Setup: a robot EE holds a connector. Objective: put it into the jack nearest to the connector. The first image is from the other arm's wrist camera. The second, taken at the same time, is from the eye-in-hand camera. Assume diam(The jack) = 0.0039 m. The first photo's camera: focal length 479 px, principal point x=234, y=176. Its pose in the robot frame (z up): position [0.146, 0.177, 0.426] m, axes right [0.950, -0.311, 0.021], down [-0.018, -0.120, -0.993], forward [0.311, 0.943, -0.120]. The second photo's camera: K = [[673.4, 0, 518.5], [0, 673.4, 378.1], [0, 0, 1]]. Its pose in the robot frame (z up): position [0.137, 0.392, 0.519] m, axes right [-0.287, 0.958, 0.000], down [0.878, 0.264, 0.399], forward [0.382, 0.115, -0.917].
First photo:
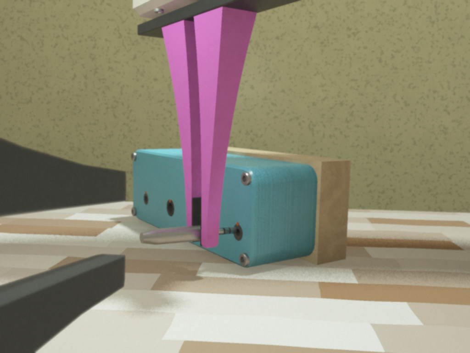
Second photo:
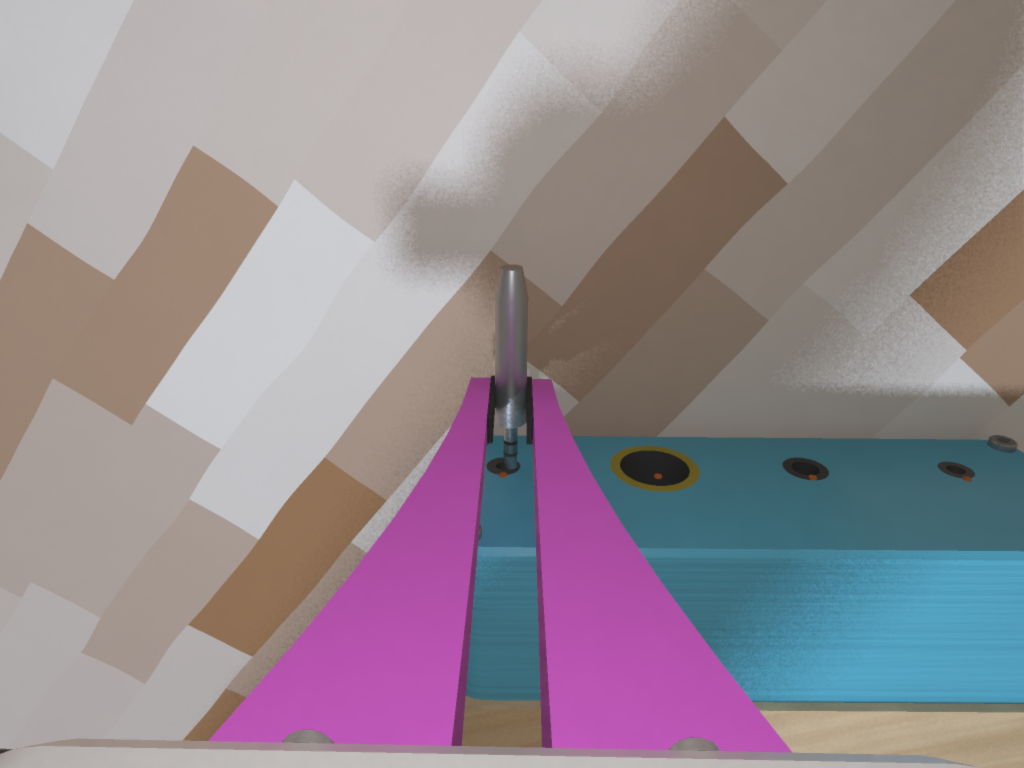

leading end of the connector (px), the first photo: x=235, y=230
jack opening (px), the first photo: x=237, y=232
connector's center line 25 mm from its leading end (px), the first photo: x=195, y=233
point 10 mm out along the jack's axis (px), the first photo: x=222, y=234
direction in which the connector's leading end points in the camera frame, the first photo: [0.83, -0.01, 0.56]
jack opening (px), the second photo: x=503, y=466
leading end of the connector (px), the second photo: x=510, y=467
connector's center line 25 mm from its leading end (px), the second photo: x=510, y=381
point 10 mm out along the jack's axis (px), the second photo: x=503, y=432
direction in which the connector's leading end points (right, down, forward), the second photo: [-0.01, 0.90, 0.44]
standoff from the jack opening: 0.2 mm
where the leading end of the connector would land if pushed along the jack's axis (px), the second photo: x=510, y=467
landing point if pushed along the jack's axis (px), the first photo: x=235, y=230
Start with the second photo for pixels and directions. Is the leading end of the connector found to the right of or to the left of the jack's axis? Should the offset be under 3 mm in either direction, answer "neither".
neither
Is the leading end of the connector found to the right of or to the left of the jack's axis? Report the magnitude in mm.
right, 1.8 mm
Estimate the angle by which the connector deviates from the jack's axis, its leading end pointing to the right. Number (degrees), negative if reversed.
-0.1
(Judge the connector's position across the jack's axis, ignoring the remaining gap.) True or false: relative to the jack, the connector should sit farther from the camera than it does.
True
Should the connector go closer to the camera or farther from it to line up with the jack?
Farther
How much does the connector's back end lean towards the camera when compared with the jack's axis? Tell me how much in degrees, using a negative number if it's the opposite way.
2.6
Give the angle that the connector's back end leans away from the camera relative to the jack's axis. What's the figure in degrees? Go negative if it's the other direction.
-2.6
